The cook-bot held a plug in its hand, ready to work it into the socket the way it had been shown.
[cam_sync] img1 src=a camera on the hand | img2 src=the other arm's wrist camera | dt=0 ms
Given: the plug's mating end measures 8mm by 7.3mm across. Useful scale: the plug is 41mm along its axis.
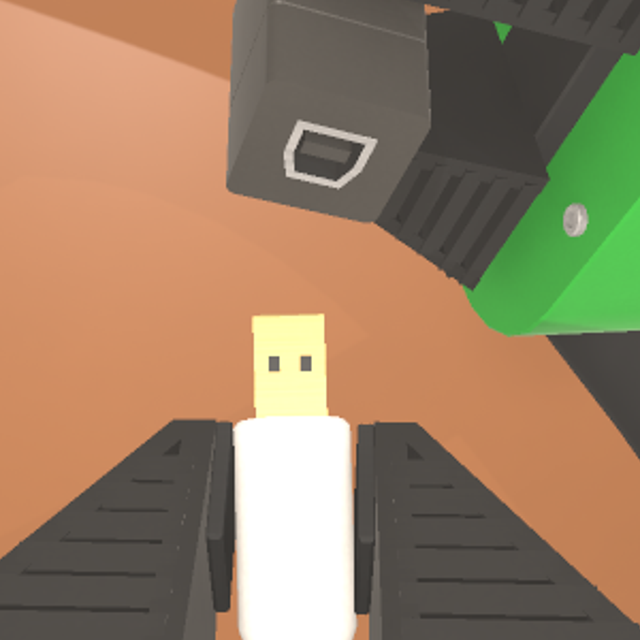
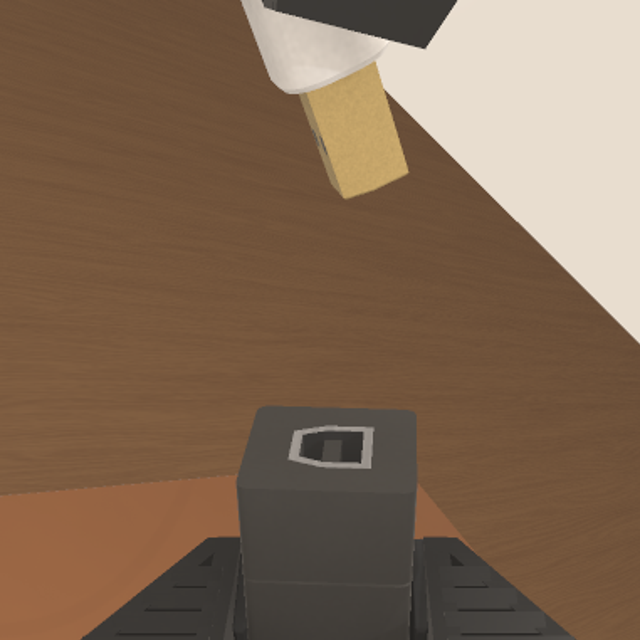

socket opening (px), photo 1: [325, 156]
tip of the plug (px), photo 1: [288, 321]
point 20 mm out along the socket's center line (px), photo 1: [325, 282]
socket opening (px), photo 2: [331, 446]
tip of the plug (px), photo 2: [368, 178]
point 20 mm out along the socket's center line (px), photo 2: [330, 285]
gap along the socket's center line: 29.8 mm
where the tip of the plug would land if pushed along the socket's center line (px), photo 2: [364, 425]
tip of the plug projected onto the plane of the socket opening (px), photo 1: [290, 125]

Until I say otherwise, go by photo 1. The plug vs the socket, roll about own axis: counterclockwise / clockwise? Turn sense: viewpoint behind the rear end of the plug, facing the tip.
counterclockwise

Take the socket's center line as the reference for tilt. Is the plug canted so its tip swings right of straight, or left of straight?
Left

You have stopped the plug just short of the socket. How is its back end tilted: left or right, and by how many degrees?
Right, 2°

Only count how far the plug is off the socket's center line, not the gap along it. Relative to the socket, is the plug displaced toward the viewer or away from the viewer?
Toward the viewer

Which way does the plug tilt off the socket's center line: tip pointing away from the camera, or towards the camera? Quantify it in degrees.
21° towards

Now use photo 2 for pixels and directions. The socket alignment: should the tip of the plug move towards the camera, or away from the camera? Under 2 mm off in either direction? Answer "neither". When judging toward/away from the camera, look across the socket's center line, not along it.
towards

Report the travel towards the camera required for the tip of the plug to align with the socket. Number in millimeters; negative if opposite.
+5.8

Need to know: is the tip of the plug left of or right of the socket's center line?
right
